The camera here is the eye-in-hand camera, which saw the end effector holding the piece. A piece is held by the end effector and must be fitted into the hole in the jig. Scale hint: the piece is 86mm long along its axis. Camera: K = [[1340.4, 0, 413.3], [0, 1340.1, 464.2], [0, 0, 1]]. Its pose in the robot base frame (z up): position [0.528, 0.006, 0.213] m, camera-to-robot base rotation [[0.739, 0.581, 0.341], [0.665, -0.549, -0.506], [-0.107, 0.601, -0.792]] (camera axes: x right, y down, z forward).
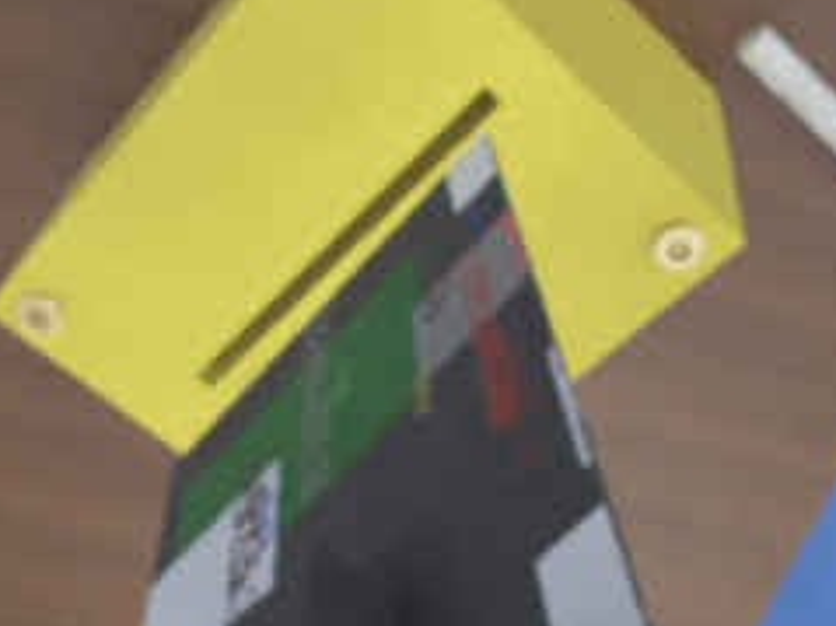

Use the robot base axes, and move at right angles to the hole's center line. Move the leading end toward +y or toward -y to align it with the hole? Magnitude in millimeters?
2 mm -y
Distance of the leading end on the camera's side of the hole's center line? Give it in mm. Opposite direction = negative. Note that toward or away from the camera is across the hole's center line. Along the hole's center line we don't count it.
1
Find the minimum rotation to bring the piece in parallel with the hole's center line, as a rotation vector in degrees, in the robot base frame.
[10, -4, 0]
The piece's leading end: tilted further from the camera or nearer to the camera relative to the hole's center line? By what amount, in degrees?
8° further
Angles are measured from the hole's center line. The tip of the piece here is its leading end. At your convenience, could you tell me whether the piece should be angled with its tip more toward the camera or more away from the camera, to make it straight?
Toward
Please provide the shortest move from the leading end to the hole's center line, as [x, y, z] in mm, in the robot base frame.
[0.2, -1.6, 0.0]
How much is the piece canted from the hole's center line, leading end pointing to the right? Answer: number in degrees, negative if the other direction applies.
-7
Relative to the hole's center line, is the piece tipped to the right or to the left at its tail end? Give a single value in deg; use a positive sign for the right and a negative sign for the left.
7
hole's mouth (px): [335, 251]
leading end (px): [321, 310]
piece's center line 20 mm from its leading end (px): [321, 397]
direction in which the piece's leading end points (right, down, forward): [-0.06, -0.53, 0.85]
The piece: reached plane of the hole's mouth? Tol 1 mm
no
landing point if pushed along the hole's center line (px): [342, 242]
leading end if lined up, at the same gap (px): [313, 319]
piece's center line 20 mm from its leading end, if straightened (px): [289, 411]
